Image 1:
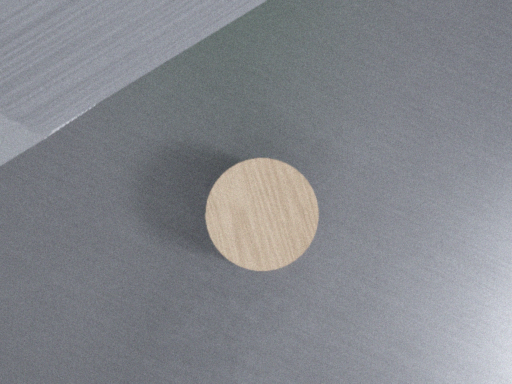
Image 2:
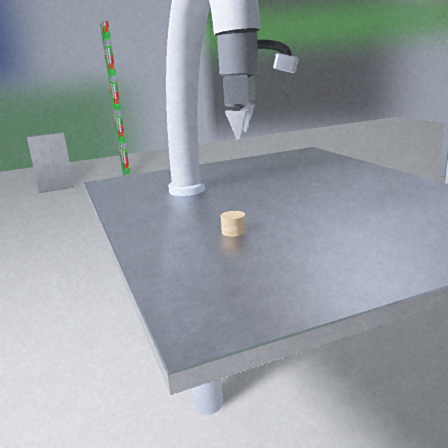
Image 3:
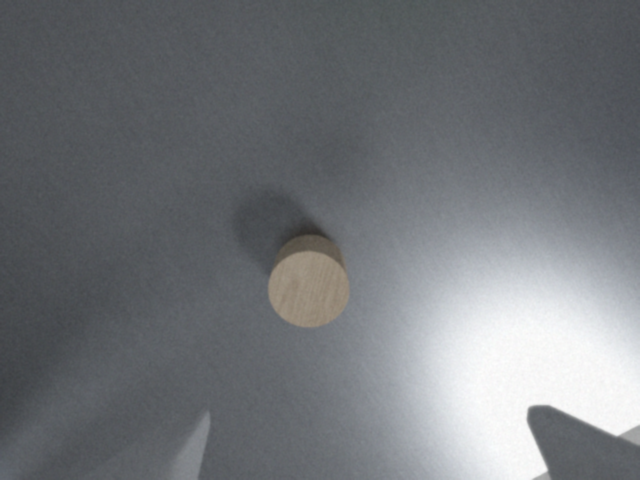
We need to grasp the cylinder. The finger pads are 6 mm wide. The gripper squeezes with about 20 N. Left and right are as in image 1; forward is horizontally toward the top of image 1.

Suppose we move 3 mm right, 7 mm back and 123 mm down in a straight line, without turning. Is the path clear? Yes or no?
Yes
